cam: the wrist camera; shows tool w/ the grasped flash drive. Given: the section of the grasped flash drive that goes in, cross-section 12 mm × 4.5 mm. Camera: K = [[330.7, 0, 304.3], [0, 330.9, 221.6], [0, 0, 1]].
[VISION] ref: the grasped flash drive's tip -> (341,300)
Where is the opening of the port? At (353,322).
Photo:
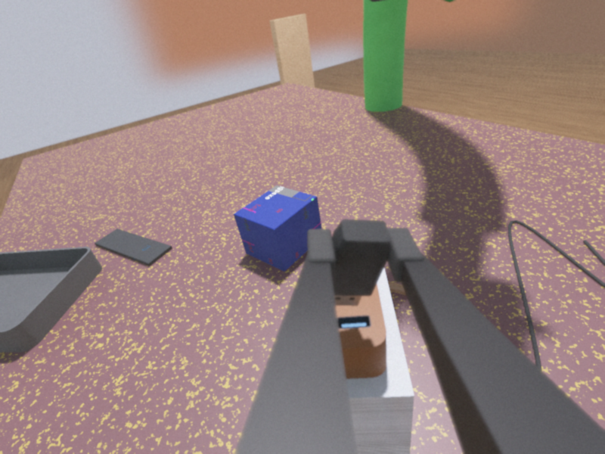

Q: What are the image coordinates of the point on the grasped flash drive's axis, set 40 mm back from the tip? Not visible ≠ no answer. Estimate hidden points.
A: (364,233)
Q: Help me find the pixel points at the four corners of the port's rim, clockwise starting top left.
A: (337,317), (368,315), (370,326), (338,328)
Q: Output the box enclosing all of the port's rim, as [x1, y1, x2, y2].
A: [337, 315, 370, 328]
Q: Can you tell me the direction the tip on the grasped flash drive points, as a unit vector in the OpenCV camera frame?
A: [-0.08, 0.67, 0.74]
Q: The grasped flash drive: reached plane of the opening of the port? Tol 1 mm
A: No
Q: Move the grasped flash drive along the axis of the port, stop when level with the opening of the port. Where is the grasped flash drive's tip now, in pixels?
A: (344,322)
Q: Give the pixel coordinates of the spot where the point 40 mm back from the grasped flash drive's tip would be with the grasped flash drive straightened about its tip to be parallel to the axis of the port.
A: (331,213)
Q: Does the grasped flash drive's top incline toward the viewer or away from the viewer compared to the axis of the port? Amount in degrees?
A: Toward, 14°
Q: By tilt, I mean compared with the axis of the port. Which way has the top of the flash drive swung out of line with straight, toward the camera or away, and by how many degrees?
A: Toward the camera, 14°
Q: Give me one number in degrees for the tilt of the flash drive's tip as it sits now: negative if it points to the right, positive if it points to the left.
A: +13°
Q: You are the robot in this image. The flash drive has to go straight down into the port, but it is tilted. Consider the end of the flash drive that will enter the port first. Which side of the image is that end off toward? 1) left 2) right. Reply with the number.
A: 1
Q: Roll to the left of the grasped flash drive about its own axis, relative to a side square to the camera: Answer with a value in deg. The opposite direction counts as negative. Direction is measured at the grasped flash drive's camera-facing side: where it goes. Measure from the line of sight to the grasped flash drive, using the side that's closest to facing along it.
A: -22
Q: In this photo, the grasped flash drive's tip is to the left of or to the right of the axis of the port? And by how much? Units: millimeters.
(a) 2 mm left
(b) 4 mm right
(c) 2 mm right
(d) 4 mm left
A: d
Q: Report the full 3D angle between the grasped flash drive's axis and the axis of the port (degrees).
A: 19°
